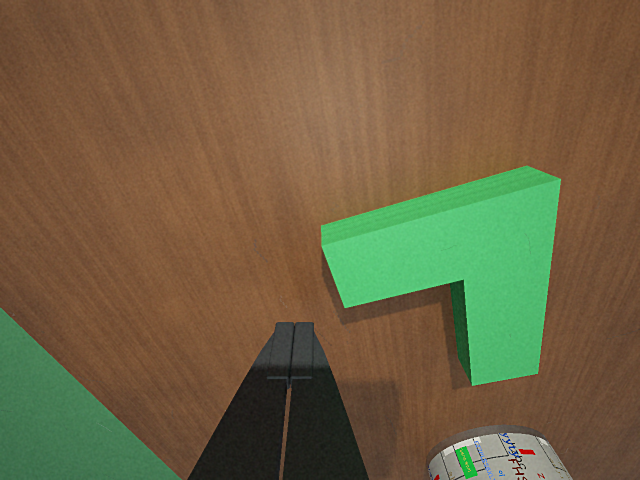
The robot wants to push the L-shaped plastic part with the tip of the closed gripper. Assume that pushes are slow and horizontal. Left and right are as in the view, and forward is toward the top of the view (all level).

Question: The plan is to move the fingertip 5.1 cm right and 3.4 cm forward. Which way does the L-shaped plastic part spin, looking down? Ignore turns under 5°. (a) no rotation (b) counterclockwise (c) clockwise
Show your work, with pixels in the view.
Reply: The push goes from (295, 327) to (429, 260).
In the view, it goes mostly right.
The center of mass is at (464, 281). Projected to the push's height, it's at (467, 286).
The push's line passes above the center of mass.
Pushing right, above the center of mass, turns it clockwise.
Answer: c

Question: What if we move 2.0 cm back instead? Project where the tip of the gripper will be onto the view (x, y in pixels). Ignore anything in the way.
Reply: (297, 357)
